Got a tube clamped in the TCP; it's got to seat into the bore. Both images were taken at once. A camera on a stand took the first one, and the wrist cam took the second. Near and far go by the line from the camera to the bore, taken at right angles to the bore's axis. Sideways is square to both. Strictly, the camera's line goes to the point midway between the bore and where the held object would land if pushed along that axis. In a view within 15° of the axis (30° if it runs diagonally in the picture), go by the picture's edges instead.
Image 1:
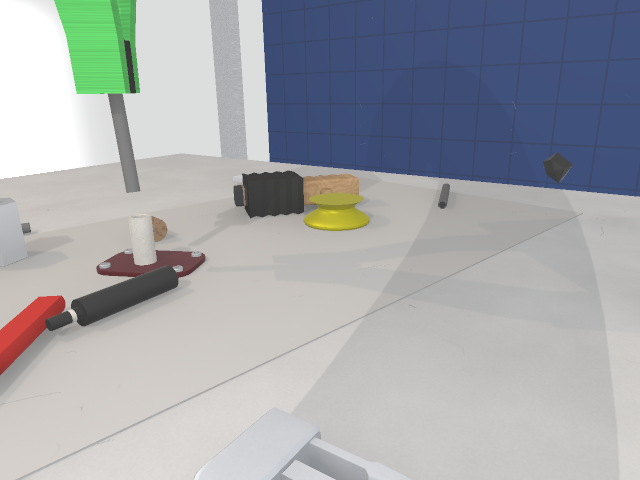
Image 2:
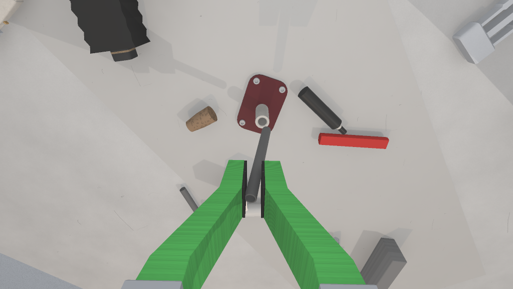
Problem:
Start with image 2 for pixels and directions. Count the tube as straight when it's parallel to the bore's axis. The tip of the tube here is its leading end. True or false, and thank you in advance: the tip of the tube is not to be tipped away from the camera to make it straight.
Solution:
False
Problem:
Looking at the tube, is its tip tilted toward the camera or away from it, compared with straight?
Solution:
toward
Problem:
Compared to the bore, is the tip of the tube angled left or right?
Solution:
Right.
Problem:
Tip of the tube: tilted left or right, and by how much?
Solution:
Right by 9°
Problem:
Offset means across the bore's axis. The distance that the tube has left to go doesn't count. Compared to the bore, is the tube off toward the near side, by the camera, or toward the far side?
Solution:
Toward the far side, 0.8 mm.
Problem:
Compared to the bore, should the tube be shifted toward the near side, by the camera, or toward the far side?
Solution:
Toward the near side, 0.8 mm.
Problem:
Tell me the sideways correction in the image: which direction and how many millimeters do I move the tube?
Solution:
Left, 2.8 mm
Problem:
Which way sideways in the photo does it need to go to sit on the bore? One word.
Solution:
left
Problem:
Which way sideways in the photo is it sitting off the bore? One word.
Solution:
right
